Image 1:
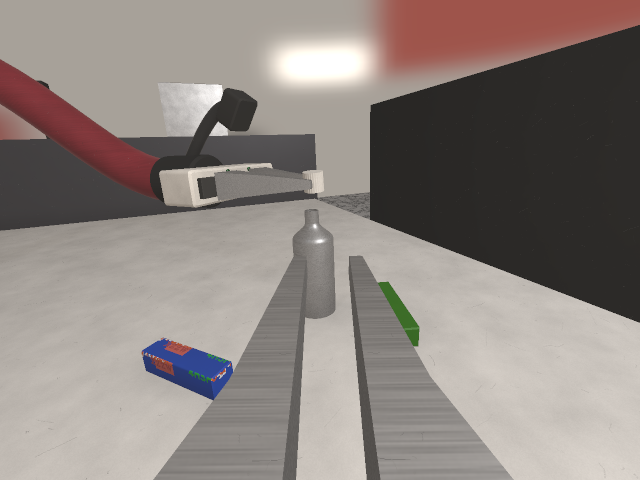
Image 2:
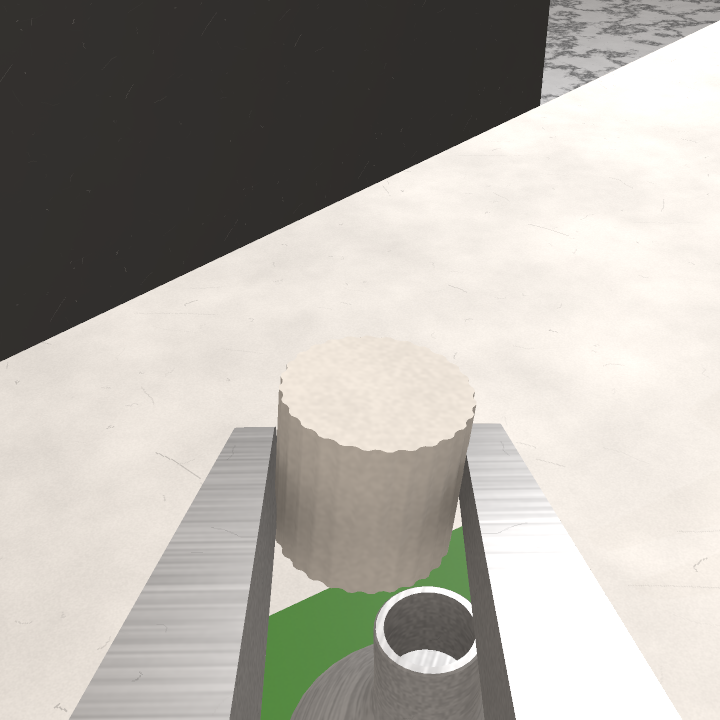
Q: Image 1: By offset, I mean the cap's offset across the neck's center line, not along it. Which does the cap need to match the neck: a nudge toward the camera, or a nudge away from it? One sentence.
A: It needs a nudge toward the camera.
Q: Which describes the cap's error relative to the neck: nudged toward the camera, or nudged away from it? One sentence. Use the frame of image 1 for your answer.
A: It's nudged away from the camera.
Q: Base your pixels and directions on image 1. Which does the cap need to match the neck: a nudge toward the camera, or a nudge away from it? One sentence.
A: It needs a nudge toward the camera.
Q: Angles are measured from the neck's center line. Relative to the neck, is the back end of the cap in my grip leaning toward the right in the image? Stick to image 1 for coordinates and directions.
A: No
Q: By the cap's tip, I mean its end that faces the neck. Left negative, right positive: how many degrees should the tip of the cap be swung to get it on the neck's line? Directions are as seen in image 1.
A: -2°
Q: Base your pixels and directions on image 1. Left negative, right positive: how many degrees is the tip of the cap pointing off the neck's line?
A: 2°
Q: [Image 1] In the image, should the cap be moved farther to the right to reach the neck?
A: No
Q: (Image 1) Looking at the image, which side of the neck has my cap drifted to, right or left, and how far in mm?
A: Right, 3.8 mm
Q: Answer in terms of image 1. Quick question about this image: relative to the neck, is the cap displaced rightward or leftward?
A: It's displaced rightward.
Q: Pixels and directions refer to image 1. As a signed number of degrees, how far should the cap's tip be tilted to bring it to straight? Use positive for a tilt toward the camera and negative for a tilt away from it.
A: +5°
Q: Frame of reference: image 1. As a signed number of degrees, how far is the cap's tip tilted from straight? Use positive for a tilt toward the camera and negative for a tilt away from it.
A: -5°
